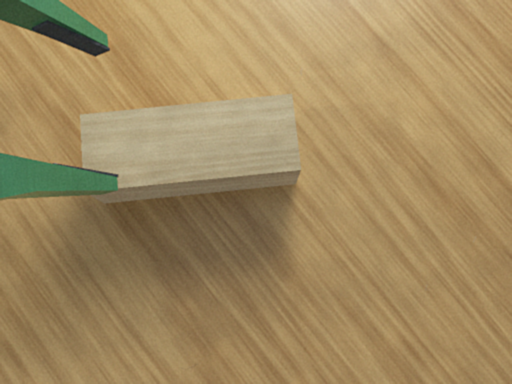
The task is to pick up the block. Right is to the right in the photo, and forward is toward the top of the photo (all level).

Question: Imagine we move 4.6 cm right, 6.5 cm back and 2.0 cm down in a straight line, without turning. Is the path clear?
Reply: Yes.
